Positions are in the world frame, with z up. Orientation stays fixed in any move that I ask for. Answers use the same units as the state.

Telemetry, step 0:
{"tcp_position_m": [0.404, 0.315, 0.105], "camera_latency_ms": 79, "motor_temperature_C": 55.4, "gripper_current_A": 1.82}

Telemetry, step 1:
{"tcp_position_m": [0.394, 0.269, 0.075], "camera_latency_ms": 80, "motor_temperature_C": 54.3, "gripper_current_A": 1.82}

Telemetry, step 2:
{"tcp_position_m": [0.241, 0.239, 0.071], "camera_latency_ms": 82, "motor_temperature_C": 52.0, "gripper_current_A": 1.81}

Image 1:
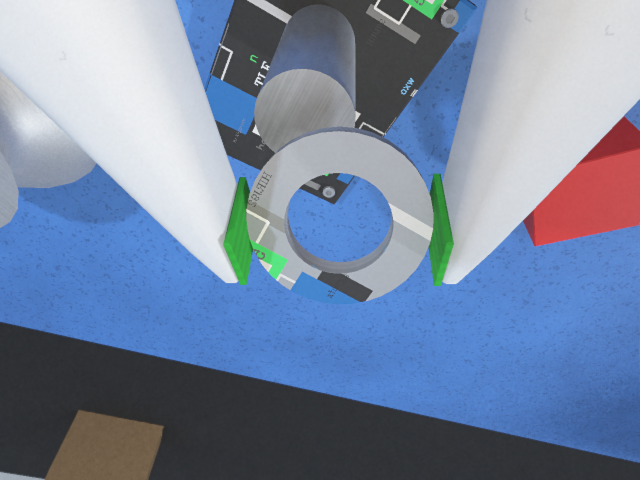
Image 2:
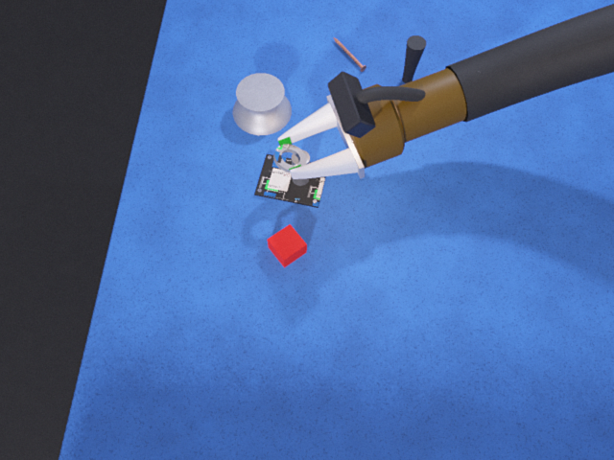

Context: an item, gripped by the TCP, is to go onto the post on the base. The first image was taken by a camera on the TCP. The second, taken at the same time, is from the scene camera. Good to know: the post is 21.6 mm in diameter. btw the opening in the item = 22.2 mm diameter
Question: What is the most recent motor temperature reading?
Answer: 52.0 C
